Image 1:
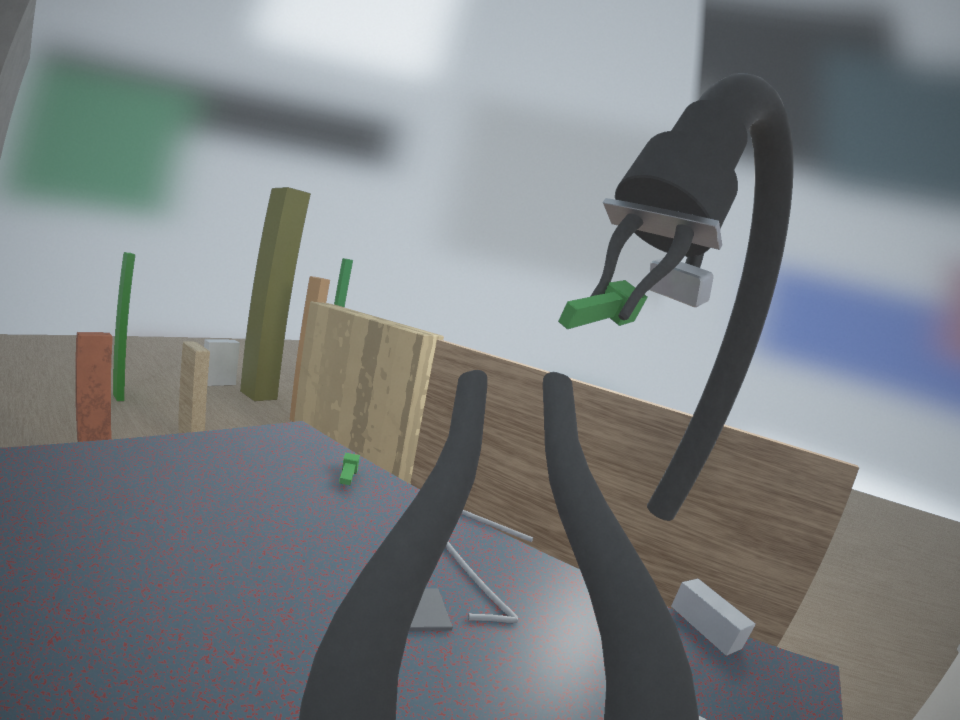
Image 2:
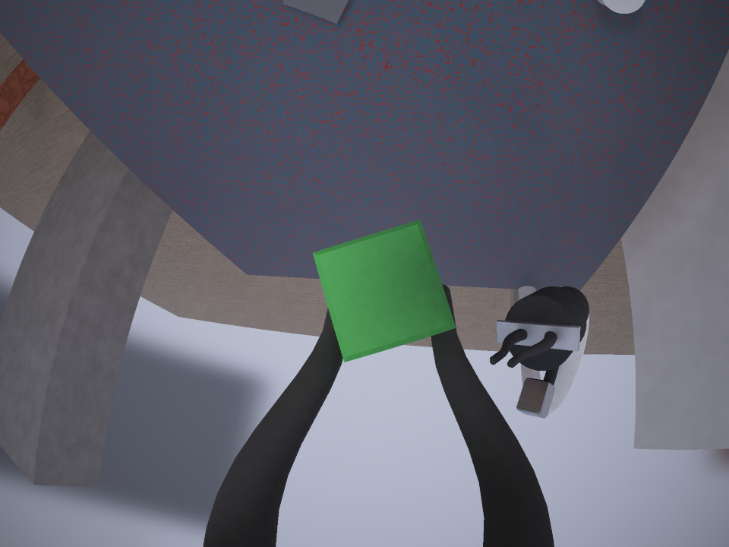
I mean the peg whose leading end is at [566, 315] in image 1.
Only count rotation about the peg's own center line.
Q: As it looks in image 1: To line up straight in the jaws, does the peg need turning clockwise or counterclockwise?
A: counterclockwise
